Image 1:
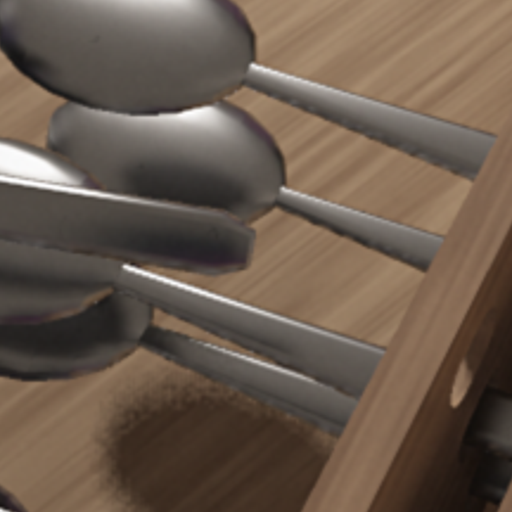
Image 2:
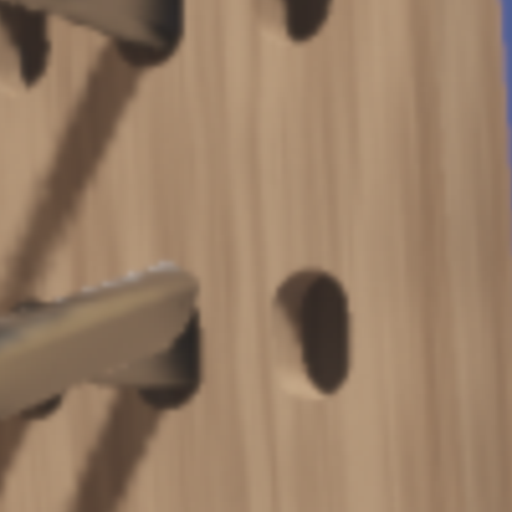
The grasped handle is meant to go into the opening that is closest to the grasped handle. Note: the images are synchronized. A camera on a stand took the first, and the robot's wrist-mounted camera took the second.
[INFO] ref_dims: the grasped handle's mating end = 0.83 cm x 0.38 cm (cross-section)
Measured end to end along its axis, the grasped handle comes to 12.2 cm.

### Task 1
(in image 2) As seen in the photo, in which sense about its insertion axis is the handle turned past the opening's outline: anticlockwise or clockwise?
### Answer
clockwise

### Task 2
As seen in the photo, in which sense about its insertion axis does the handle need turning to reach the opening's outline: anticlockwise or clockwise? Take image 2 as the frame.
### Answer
anticlockwise

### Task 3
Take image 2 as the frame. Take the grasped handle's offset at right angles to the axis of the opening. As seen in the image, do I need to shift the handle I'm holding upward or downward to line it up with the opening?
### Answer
downward

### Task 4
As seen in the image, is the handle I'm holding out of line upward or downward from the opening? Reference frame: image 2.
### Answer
upward

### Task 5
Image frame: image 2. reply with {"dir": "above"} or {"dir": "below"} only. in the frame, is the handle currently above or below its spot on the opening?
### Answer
{"dir": "above"}

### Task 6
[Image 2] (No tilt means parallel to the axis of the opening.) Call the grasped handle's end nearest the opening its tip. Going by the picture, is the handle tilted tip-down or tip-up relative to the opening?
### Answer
tip-up

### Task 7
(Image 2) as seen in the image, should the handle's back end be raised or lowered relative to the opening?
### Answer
it should be raised.
